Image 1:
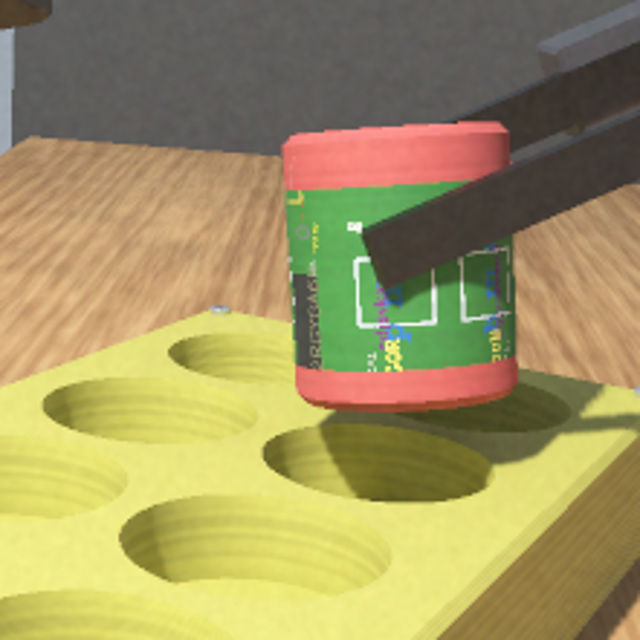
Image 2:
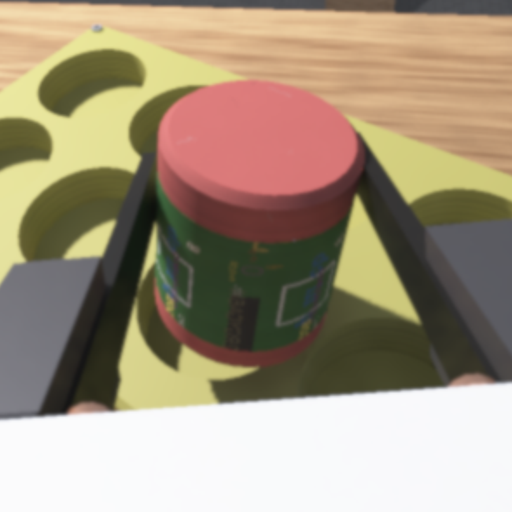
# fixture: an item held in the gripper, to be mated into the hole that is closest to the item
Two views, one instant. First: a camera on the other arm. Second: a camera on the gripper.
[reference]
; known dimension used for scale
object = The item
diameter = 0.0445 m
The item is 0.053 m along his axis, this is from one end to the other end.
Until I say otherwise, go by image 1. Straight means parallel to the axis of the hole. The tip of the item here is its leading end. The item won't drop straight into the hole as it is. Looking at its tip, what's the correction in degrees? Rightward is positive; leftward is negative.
-8.4°
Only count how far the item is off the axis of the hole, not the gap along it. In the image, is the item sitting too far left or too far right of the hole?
Right
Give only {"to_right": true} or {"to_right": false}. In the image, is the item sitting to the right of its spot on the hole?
{"to_right": true}
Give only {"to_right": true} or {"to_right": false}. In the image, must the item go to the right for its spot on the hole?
{"to_right": false}
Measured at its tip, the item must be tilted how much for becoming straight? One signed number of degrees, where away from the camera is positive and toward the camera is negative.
+8.0°
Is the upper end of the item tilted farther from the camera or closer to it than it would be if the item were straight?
farther
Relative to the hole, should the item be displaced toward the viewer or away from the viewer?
Toward the viewer
